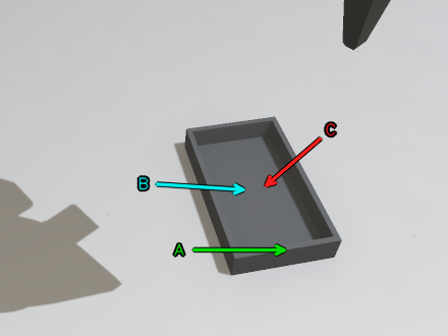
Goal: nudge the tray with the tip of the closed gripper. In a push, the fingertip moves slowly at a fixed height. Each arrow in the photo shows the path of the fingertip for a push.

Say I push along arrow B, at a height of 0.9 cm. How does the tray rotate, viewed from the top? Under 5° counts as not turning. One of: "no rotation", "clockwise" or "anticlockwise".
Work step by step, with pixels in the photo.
The push goes from (157, 184) to (243, 189).
In the photo, it goes mostly right.
The center of mass is at (254, 191).
The push's line passes through the center of mass.
Pushing right, through the center of mass, slides it with almost no turn.
Answer: no rotation
